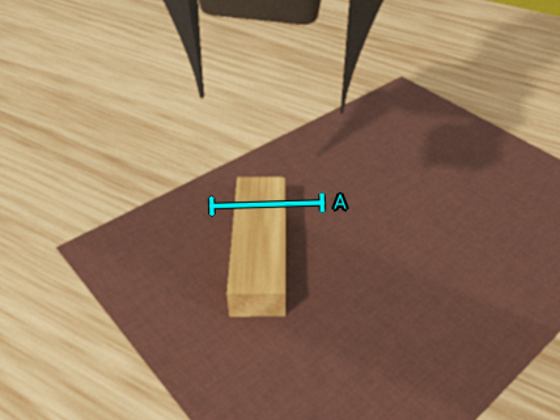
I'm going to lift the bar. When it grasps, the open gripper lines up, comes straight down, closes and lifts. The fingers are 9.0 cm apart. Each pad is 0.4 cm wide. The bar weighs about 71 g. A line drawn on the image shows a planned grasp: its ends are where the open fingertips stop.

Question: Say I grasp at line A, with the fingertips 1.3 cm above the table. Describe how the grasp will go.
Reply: It's held firmly, and lifts cleanly.
